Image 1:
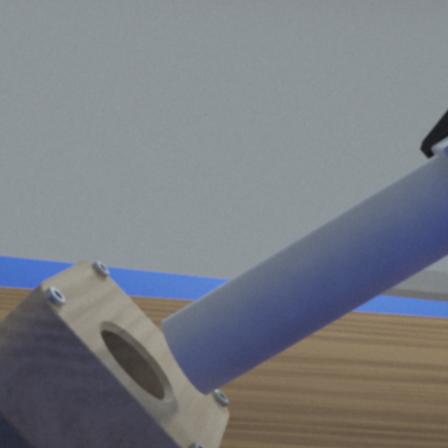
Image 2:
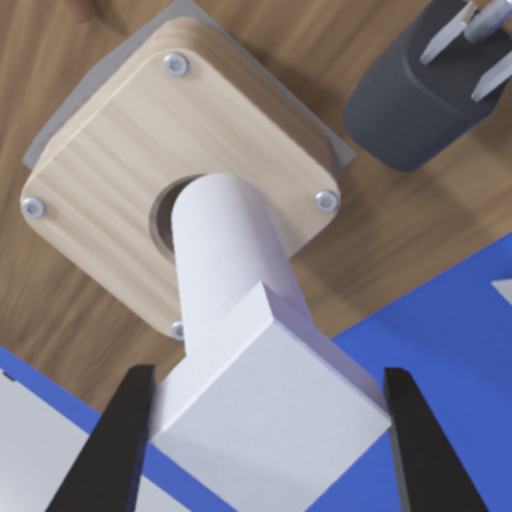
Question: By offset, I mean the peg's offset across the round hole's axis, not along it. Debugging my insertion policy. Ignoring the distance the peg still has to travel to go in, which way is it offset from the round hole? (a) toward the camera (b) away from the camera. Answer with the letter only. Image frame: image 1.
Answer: b

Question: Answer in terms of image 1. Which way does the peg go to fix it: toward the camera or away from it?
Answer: Toward the camera, 1.9 mm.

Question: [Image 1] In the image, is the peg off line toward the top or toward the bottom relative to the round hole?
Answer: Toward the bottom

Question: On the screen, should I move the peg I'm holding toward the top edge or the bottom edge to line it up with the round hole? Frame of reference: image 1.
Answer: top

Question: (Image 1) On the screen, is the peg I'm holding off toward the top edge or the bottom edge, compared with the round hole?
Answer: bottom

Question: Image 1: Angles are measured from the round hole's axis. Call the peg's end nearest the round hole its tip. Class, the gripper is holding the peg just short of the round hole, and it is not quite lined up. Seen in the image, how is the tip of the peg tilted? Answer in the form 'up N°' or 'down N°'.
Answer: up 11.0°

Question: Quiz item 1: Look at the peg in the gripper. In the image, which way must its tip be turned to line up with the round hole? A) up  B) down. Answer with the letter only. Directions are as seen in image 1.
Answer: B
